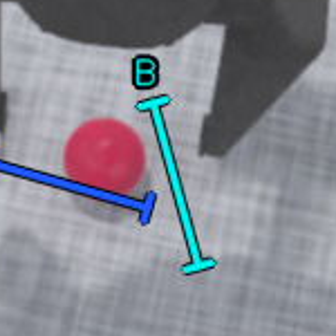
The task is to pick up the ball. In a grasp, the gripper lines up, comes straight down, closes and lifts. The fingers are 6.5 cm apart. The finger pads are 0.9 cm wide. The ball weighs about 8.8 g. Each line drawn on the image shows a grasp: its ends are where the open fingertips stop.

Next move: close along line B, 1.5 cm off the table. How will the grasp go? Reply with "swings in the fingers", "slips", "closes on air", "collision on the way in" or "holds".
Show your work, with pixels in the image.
Open fingertips: (153, 103) and (198, 266)
Way in: clear.
Between the pads: nothing. They close 0.3 cm to the side of it.
Answer: closes on air
